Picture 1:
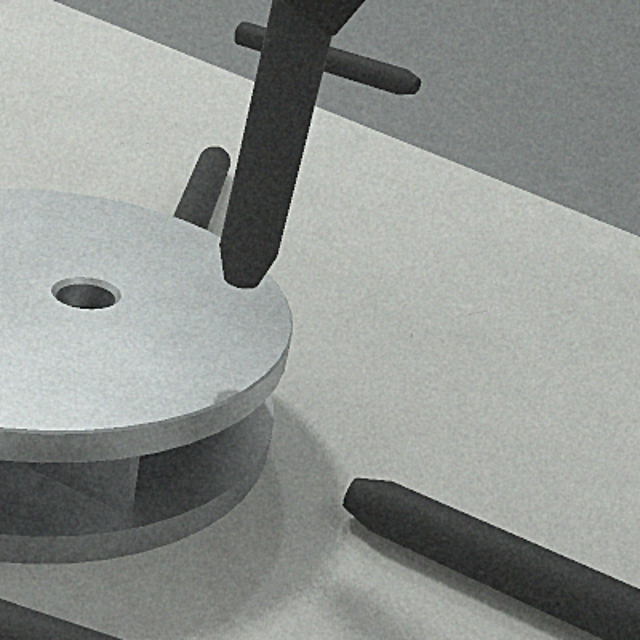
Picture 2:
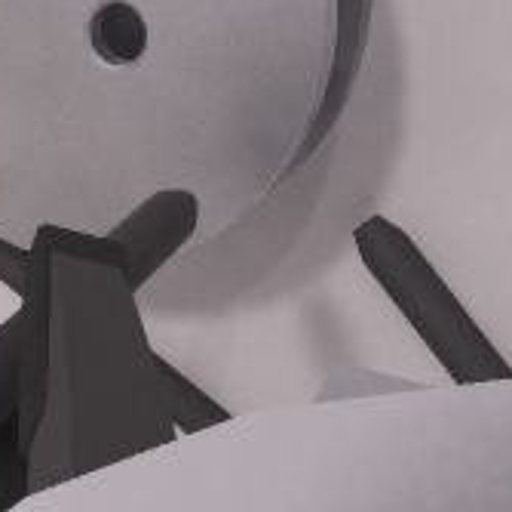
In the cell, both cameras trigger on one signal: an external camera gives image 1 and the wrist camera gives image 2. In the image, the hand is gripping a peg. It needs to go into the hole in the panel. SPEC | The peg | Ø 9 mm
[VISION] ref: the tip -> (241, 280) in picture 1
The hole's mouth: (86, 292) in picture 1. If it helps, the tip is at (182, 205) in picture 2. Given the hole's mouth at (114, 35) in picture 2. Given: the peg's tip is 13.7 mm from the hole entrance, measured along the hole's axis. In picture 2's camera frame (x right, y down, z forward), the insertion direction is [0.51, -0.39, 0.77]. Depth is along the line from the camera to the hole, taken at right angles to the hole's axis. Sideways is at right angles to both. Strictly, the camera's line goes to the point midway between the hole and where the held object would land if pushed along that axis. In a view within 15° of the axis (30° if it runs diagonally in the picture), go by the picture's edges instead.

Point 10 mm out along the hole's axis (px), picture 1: (91, 241)
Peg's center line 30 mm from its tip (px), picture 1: (284, 94)
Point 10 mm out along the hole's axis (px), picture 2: (87, 47)
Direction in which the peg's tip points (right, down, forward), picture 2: [0.47, -0.42, 0.78]
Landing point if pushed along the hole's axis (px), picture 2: (214, 181)
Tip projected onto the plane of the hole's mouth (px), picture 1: (228, 356)
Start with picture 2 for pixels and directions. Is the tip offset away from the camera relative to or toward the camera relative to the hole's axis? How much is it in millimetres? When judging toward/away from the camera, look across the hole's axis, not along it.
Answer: Toward, 3 mm
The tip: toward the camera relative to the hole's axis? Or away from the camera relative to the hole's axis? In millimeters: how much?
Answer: Toward, 3 mm
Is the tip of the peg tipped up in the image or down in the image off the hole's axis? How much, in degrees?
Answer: Up, 3°
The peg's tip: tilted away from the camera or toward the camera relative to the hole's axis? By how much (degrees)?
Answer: Away, 1°
